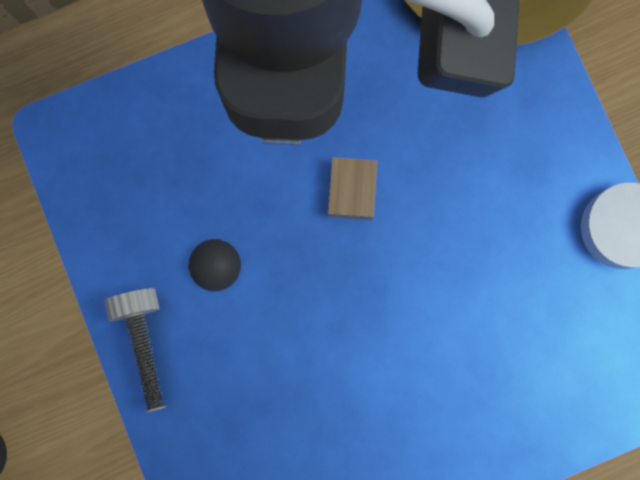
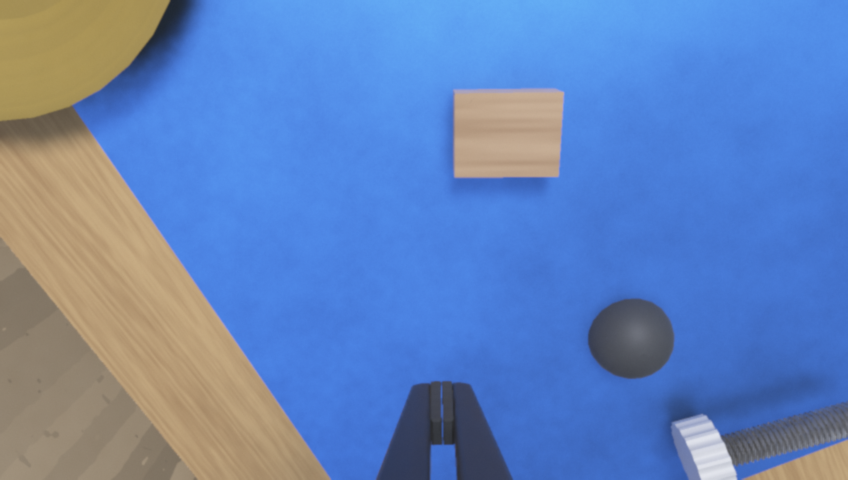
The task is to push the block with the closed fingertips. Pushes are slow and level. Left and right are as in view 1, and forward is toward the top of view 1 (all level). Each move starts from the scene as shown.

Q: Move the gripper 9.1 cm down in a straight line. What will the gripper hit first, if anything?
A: Nothing

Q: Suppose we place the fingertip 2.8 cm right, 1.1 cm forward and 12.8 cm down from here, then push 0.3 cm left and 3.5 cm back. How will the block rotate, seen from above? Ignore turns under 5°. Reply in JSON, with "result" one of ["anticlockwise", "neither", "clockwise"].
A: {"result": "anticlockwise"}

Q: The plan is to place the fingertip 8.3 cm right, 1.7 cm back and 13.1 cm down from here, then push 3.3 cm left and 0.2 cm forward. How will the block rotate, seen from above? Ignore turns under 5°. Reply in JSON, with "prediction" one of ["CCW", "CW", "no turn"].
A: {"prediction": "CCW"}

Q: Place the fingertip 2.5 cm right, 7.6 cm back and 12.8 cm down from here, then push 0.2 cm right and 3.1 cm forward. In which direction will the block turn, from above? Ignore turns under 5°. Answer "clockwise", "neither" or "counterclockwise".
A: clockwise

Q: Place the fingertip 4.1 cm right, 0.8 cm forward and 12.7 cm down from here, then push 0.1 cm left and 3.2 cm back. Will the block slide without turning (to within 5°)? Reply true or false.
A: true

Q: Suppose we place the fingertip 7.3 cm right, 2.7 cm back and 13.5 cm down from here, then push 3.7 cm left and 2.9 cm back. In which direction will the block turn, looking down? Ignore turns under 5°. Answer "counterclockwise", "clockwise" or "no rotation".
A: clockwise

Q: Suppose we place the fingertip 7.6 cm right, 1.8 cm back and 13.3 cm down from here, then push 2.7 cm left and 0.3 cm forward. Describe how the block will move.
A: It slides, and turns counterclockwise by about 20° (seen from above).

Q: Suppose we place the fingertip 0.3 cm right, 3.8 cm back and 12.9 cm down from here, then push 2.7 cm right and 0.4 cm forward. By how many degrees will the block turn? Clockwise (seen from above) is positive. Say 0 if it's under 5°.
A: 0
